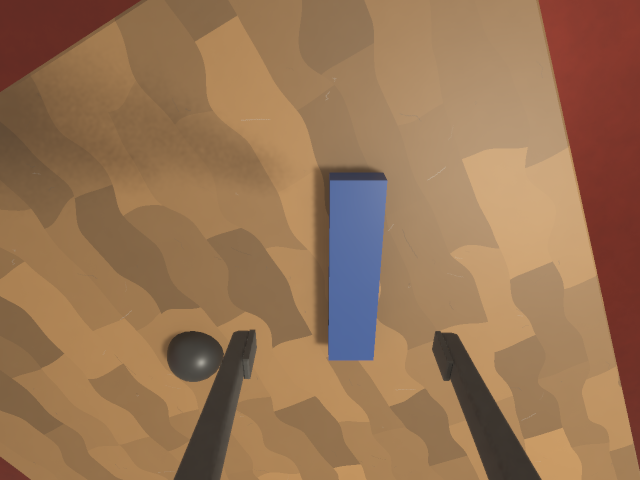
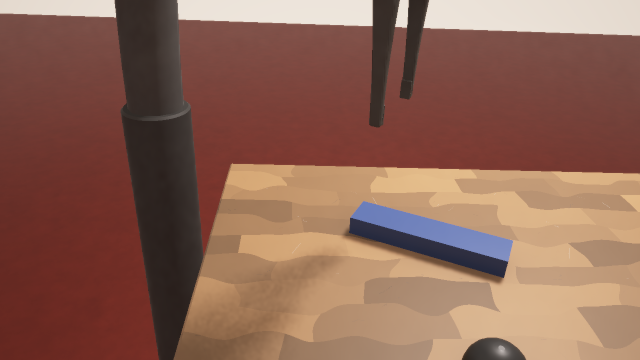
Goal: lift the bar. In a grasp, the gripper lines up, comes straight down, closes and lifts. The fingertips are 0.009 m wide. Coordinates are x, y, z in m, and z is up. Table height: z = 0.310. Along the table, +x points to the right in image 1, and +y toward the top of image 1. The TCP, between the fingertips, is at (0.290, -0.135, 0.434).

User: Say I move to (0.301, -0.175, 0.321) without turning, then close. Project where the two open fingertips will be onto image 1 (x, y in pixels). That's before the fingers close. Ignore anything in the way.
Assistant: (301, 272) and (398, 273)

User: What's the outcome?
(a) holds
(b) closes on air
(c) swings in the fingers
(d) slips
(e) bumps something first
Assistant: a
